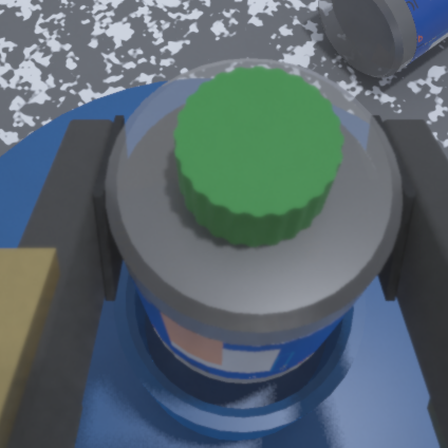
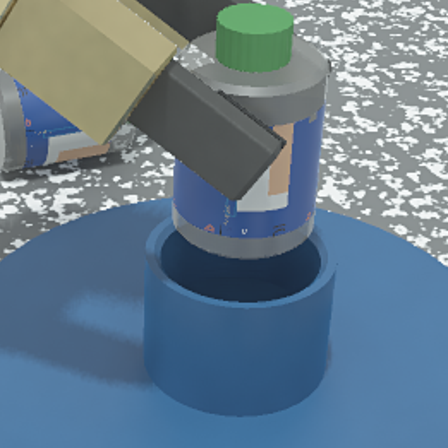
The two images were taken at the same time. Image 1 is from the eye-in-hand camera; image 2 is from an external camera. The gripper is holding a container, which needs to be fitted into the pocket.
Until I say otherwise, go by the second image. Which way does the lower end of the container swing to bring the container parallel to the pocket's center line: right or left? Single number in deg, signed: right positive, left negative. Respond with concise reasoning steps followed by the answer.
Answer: Lower end at (242, 223)
50 mm back along its center line: (251, 82)
If it were straight, that would be at (251, 82)
The difference has a component of 0.2 px right
At about 3.38 px/mm, that's 0.2 / 3.38 = 0.1 mm
Its top leans asin(0.1 / 50) = 0° that way
Answer: 0

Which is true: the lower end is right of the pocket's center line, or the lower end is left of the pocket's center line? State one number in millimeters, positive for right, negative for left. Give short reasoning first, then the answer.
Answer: Lower end at (242, 223), pocket at (240, 251)
Gap along the axis ≈ 10.9 mm
Pushed straight in, it lands at (240, 251)
Its miss has a component of 0.1 px right
Scale that way ≈ 3.12 px/mm
Offset = 0.1 / 3.12 = 0.0 mm
Answer: 0.0
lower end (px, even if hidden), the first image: (241, 280)
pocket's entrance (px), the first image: (239, 292)
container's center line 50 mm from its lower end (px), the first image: (251, 196)
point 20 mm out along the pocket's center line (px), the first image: (242, 269)
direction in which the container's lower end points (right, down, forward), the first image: [0.00, 0.48, 0.88]
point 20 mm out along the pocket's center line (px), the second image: (243, 199)
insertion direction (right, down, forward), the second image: [0.00, 0.83, 0.55]
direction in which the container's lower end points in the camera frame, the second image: [0.00, 0.84, 0.55]
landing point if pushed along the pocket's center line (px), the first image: (239, 292)

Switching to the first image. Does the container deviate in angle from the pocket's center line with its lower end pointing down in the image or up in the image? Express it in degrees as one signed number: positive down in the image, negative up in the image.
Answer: 0
